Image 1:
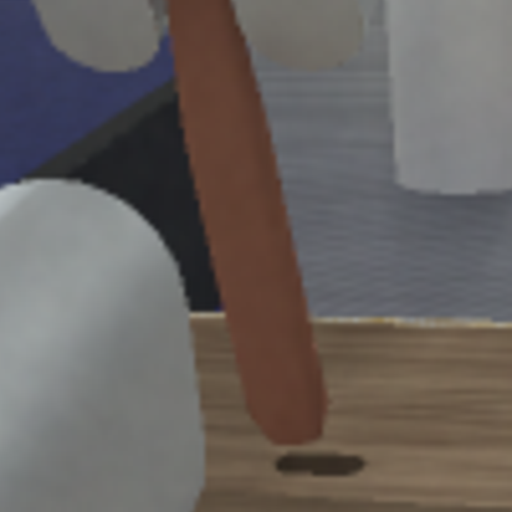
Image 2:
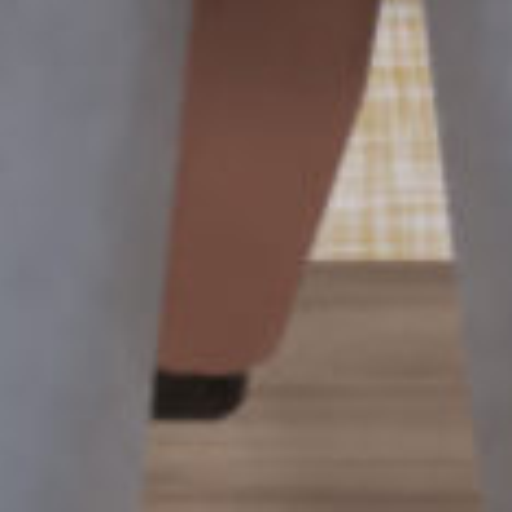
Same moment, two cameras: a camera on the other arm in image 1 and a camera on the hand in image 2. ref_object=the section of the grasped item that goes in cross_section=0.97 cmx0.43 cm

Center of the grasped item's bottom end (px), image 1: (296, 440)
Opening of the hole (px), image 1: (319, 464)
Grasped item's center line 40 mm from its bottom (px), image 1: (220, 102)
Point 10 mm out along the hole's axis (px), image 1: (311, 384)
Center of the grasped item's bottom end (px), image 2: (198, 353)
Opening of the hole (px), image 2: (164, 379)
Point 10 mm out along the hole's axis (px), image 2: (155, 320)
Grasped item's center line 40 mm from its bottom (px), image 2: (277, 42)
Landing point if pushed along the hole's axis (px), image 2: (200, 371)
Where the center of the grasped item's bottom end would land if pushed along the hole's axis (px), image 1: (299, 464)
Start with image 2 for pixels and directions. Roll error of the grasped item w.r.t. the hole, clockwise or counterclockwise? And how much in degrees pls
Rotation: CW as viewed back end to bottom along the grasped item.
0.0 degrees
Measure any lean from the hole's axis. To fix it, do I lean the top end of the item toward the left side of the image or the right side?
Left side
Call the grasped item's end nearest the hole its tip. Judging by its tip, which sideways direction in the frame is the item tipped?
Left
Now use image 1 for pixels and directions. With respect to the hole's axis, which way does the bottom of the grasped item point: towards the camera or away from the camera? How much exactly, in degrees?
Towards, 2.4 degrees
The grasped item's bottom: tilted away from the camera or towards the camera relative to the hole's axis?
Towards
